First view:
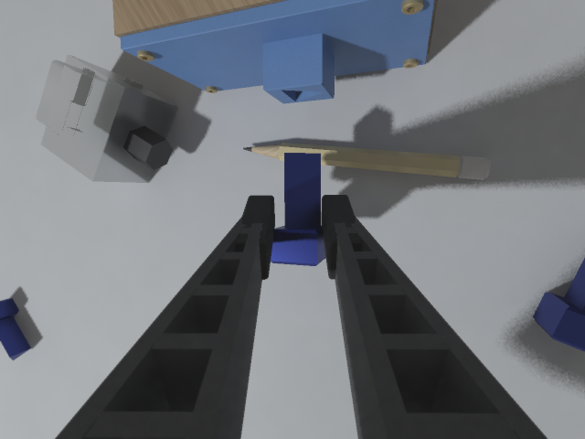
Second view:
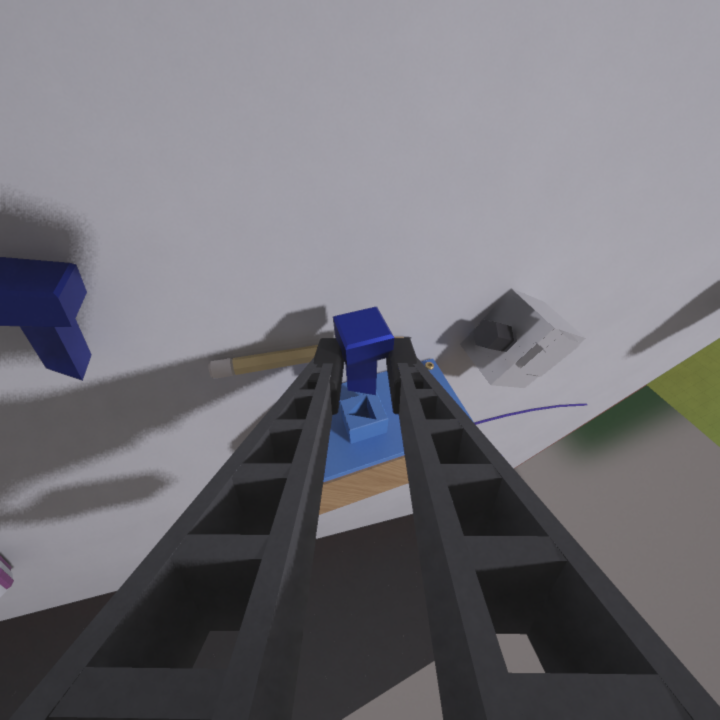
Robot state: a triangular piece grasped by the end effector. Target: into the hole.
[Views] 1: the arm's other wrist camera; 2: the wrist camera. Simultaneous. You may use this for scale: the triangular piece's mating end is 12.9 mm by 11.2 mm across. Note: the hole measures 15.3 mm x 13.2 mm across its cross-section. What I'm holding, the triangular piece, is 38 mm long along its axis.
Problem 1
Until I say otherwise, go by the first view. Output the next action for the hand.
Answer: It's lined up and straight, so slide it straight in.
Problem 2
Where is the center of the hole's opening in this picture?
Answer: [300, 94]
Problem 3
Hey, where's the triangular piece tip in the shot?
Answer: [300, 154]
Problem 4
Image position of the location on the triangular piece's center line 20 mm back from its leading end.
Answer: [300, 210]
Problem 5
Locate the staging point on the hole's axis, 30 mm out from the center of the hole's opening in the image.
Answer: [300, 181]
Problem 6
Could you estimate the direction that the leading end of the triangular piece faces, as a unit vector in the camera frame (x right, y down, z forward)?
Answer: [-0.01, -1.00, -0.08]
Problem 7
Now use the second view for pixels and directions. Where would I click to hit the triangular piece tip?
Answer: [363, 386]
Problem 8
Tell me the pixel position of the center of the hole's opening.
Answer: [363, 409]
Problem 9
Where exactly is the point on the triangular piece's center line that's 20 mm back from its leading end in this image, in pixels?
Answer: [362, 357]
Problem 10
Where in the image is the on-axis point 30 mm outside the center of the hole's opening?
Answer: [362, 373]
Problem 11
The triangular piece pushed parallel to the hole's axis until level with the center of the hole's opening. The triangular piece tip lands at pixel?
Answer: [363, 409]
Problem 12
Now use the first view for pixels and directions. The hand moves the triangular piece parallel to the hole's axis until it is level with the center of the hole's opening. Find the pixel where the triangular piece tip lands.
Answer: [299, 95]
